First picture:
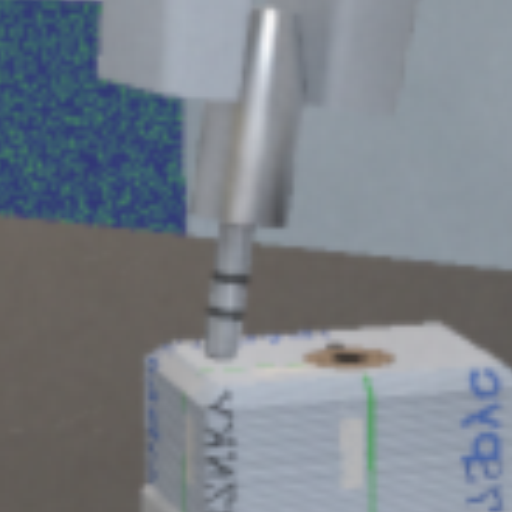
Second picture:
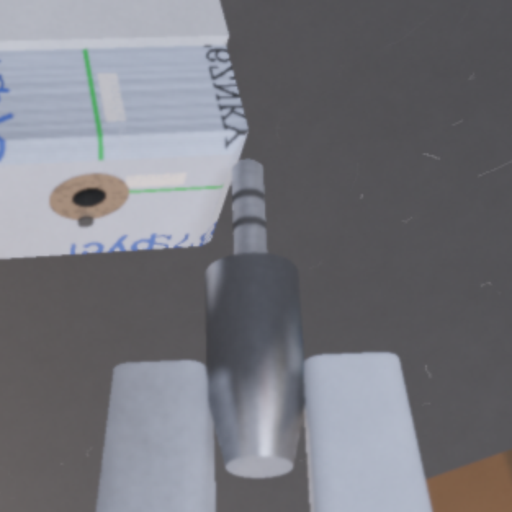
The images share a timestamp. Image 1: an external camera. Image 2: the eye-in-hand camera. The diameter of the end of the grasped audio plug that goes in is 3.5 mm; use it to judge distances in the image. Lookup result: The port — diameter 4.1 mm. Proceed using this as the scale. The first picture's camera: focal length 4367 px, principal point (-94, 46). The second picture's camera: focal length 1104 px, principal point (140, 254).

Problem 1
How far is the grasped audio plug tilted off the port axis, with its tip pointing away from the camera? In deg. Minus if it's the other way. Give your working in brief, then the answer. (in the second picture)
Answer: If it were straight, the grasped audio plug would be seen about 56° from end-on
It's seen about 56° from end-on
Its tail end leans 56 - 56 = 0°
Answer: 0
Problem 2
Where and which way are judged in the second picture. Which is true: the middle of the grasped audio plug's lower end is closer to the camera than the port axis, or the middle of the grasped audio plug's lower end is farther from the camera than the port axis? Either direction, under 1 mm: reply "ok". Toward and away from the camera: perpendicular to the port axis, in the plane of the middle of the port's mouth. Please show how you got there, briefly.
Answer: The second picture: tip at (247, 165), port at (89, 197)
The first picture: tip at (219, 358), port at (349, 358)
Let g be the gap along the axis, d the offset away from the second picture's camera, and s the offset to the right in the second picture
s ≈ 18.3 mm
In the second picture it looks -0.7 mm out along the axis: 0.83 g + 0.56 d - 0.05 s = -0.7
In the first picture it looks -12.8 mm across the axis (right is positive): -0.55 d - 0.83 s = -12.8
Solving: g = 3.2 mm, d = -4.3 mm
Answer: closer
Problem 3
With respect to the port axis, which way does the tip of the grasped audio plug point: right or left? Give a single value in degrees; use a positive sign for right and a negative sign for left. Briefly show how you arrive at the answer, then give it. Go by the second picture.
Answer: Tip at (247, 165)
30 mm back along its center line: (257, 418)
If it were straight, that would be at (311, 412)
The difference has a component of 53.6 px left
At about 10.28 px/mm, that's 53.6 / 10.28 = 5.2 mm
Its tail end leans asin(5.2 / 30) = 10° that way, so its tip points right
Answer: 10
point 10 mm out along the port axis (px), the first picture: (348, 262)
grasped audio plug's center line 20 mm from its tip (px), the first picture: (246, 159)
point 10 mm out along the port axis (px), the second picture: (101, 269)
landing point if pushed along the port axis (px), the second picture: (240, 142)
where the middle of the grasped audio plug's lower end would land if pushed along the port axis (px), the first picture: (219, 391)
